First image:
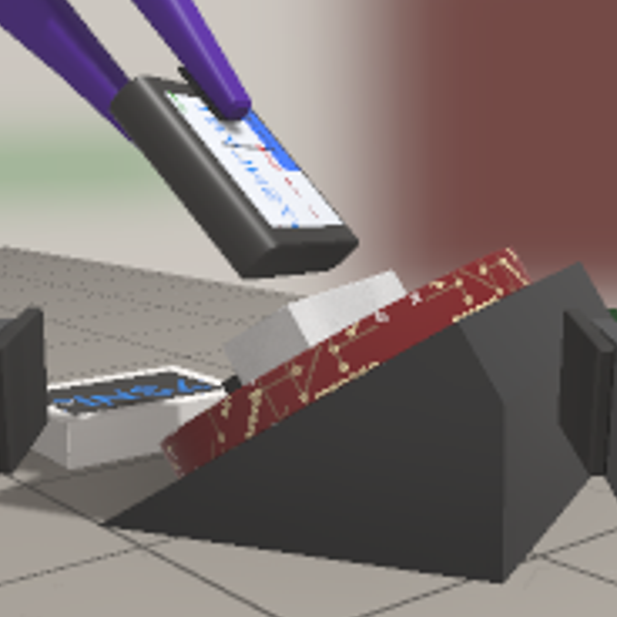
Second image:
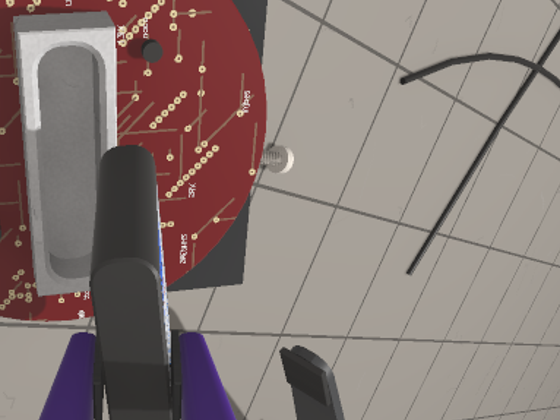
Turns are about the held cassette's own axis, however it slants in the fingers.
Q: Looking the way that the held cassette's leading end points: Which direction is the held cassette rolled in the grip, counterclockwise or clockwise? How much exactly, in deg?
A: counterclockwise, 5°
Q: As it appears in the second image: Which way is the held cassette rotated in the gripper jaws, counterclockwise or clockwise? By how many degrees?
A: counterclockwise, 5°
